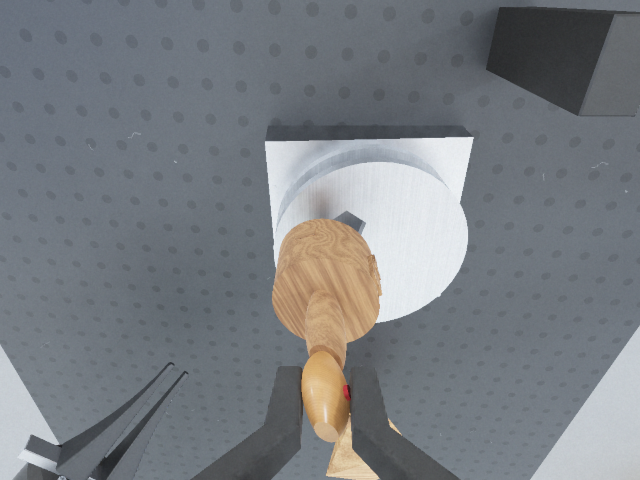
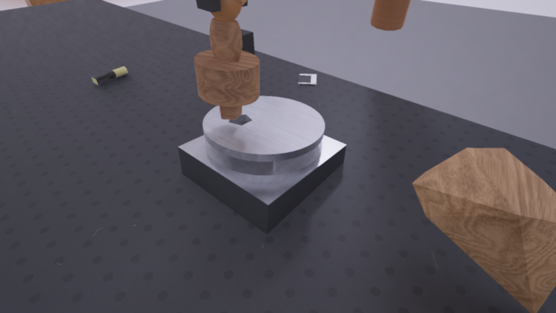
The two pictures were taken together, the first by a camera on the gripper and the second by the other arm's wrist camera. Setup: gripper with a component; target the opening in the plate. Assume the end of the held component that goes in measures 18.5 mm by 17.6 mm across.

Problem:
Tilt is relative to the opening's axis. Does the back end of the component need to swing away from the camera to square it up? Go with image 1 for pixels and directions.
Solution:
No
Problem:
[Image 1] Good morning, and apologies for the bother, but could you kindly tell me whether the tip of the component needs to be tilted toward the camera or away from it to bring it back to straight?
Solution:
Away
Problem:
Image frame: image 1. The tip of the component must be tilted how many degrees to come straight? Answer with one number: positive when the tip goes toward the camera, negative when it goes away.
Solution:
-3°
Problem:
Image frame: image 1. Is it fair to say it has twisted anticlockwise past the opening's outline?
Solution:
Yes
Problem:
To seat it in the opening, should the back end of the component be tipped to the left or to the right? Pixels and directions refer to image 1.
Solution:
right
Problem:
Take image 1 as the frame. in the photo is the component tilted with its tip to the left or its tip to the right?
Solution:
right
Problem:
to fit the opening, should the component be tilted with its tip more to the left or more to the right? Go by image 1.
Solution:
left
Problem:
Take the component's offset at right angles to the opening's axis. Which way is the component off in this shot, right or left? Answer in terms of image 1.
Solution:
It's off to the left.
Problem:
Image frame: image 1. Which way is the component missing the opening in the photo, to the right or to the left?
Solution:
It's missing it to the left.
